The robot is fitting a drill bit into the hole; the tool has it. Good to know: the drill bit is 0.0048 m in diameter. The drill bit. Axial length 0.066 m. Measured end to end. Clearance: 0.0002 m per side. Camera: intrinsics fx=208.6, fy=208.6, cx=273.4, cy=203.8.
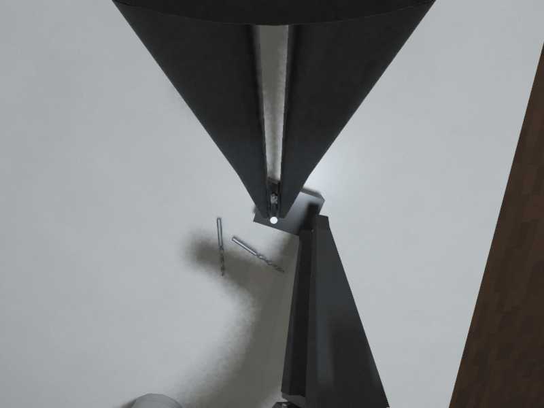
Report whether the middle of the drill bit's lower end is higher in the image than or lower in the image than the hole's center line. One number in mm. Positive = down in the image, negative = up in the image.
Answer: 0
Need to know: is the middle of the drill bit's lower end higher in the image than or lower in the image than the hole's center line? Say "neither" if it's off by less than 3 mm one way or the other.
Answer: neither
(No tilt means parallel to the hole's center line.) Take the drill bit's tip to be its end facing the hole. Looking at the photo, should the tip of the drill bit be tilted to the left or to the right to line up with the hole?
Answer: To the right.
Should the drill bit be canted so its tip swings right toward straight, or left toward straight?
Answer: Right
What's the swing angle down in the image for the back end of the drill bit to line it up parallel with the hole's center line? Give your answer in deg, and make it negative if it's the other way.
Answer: 3
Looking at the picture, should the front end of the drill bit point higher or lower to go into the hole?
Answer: higher
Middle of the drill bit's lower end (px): [273, 195]
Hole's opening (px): [274, 194]
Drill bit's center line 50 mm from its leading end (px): [273, 212]
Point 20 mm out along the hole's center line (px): [273, 201]
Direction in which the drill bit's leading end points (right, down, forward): [0.00, -0.24, 0.97]
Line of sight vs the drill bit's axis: 12 deg
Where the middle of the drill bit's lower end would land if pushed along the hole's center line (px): [274, 194]
